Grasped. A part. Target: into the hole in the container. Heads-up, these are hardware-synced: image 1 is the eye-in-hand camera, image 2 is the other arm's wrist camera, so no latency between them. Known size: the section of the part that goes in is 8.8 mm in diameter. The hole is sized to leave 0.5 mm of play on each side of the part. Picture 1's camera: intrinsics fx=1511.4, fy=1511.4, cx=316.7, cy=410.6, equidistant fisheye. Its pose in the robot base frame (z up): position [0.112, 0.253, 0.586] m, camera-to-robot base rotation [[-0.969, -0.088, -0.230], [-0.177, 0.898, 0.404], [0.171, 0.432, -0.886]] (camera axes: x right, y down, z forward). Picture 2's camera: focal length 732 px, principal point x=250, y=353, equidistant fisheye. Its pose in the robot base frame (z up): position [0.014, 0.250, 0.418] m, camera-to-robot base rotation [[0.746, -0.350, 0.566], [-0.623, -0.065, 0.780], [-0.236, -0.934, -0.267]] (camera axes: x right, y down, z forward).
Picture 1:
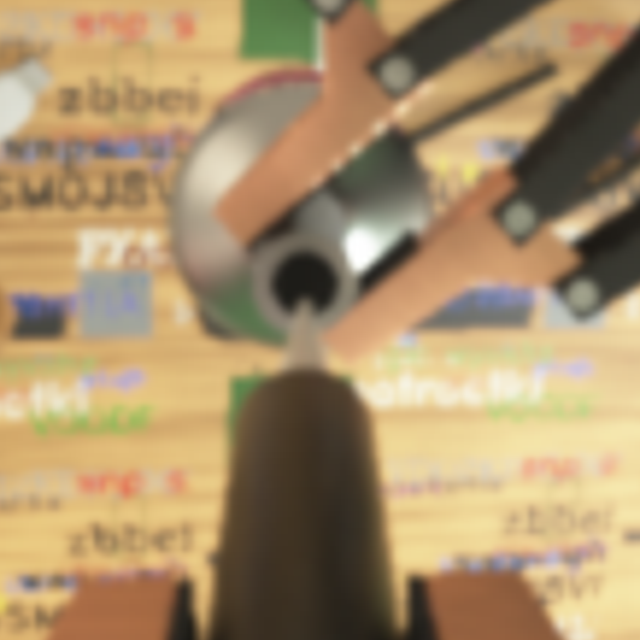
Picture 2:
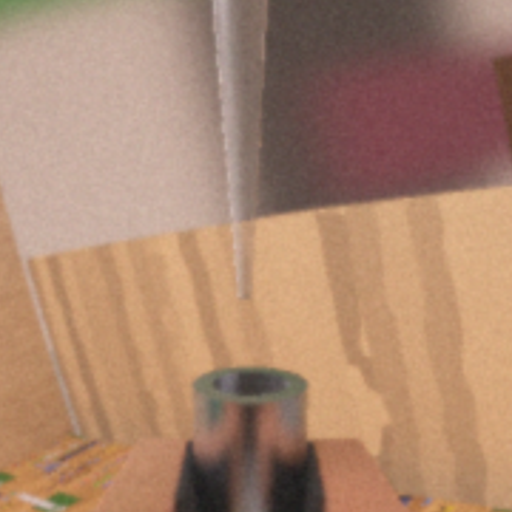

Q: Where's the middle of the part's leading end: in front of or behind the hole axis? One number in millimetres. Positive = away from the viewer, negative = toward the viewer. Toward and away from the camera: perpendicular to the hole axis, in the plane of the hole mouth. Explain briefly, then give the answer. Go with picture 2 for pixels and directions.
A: Tip at x=245, y=297, hole at x=250, y=383
Gap along the axis ≈ 11.3 mm
Pushed straight in, it lands at x=245, y=381
Its miss has a component of 1.7 px away from the viewer
Scale that way ≈ 2.41 px/mm
Offset = 1.7 / 2.41 = 0.7 mm
So: +0.7
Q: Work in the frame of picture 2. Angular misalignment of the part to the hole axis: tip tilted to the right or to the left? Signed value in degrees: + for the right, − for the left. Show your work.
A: Tip at x=245, y=297
30 mm back along its center line: x=240, y=60
If it were straight, that would be at x=244, y=59
The difference has a component of 4.1 px to the left
At about 8.17 px/mm, that's 4.1 / 8.17 = 0.5 mm
Its tail end leans asin(0.5 / 30) = 1° that way, so its tip points to the right
So: +1
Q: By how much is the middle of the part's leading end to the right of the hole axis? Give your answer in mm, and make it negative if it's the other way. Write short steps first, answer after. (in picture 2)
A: Tip at x=245, y=297, hole at x=250, y=383
Gap along the axis ≈ 11.3 mm
Pushed straight in, it lands at x=245, y=381
Its miss has a component of 5.1 px to the left
Scale that way ≈ 7.67 px/mm
Offset = 5.1 / 7.67 = 0.7 mm
So: -0.7
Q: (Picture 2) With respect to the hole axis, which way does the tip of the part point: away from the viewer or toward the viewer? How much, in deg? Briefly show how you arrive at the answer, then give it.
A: If it were straight, the part would be seen about 78° from end-on
It's seen about 80° from end-on
Its tail end leans 80 - 78 = 2° away from the viewer, so its tip points toward the viewer
So: toward, 2°
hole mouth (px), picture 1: x=304, y=284
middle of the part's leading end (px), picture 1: x=305, y=306
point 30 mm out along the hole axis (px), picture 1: x=307, y=329
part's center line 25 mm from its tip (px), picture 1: x=305, y=355
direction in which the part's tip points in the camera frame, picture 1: [-0.01, -0.30, 0.95]
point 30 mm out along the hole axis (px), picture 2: x=250, y=149
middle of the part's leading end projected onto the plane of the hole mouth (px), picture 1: x=304, y=290
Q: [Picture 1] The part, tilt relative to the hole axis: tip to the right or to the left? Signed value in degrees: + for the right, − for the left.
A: +1
